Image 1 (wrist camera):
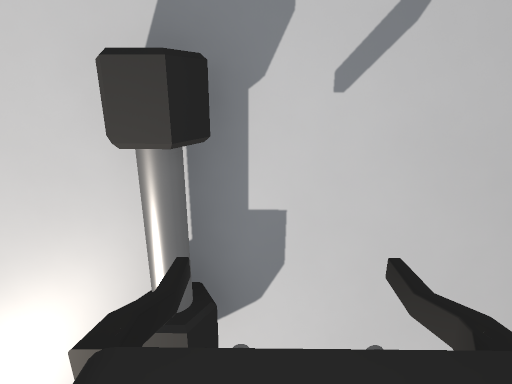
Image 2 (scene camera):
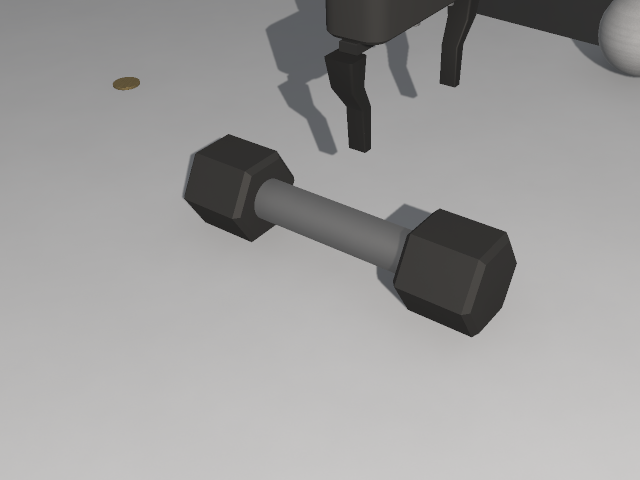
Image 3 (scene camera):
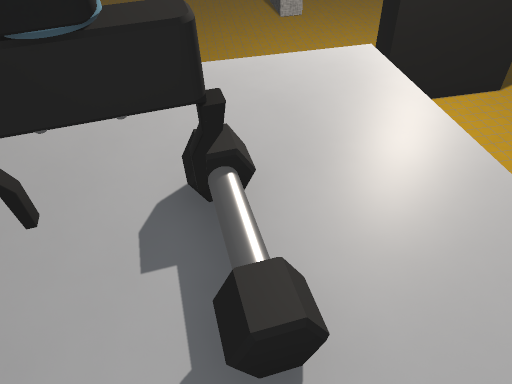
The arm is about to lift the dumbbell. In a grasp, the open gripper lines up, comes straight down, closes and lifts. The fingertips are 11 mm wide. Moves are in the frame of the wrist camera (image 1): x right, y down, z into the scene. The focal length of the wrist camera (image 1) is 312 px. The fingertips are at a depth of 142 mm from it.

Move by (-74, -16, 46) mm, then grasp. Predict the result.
It's held firmly, and lifts cleanly.

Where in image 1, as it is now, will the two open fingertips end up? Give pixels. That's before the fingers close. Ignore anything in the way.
(83, 223) and (231, 223)
